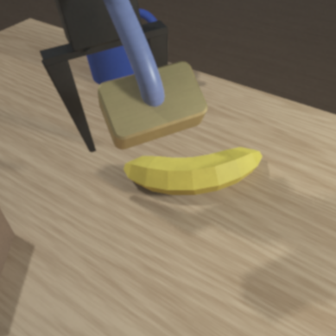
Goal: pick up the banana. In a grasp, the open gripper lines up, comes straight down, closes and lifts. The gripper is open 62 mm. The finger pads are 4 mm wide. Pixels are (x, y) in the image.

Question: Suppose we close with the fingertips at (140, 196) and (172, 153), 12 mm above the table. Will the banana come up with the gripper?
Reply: Yes
